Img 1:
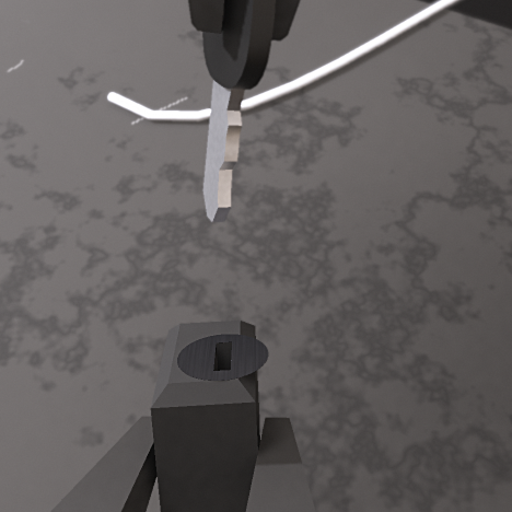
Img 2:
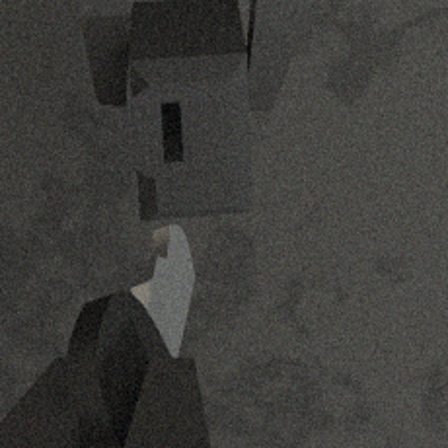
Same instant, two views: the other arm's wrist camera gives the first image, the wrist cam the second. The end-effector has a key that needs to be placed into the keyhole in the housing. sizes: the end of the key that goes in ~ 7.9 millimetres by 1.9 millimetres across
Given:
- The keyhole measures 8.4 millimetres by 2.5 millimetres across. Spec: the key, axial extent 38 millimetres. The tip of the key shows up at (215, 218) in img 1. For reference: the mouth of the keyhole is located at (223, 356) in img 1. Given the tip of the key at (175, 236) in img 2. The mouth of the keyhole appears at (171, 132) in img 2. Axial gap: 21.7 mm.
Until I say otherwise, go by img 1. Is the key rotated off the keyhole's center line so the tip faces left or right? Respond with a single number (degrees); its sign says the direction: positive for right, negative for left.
-9
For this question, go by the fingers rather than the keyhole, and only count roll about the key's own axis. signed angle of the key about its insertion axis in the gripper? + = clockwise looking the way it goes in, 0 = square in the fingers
-22°
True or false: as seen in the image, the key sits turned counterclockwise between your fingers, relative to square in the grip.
True
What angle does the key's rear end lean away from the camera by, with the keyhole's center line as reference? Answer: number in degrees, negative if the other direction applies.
-3
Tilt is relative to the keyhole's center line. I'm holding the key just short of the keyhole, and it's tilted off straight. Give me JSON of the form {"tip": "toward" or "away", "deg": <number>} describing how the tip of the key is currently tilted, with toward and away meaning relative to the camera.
{"tip": "away", "deg": 3}
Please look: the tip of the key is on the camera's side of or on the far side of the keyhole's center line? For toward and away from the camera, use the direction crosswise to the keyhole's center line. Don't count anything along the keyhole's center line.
far side
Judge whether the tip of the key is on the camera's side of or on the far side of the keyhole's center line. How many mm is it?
far side, 1 mm
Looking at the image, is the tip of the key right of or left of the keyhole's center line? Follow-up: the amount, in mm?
0 mm
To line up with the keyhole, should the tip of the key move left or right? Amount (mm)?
0 mm
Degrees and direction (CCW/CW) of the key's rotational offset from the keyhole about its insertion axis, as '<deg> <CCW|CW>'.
22 CCW
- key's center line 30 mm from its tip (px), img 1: (236, 10)
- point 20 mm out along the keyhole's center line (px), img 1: (215, 232)
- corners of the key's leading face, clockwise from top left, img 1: (207, 216), (219, 215), (224, 221), (212, 222)
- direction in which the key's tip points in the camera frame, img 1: [-0.13, 0.94, 0.32]
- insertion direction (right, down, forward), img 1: [0.02, 0.96, 0.29]
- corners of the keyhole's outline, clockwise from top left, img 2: (160, 103), (180, 101), (183, 161), (163, 162)
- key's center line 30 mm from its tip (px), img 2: (131, 410)
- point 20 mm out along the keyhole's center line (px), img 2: (176, 217)
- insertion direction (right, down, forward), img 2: [-0.14, -0.34, 0.93]
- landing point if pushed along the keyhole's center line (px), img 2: (171, 141)
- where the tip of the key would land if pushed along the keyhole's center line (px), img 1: (224, 351)
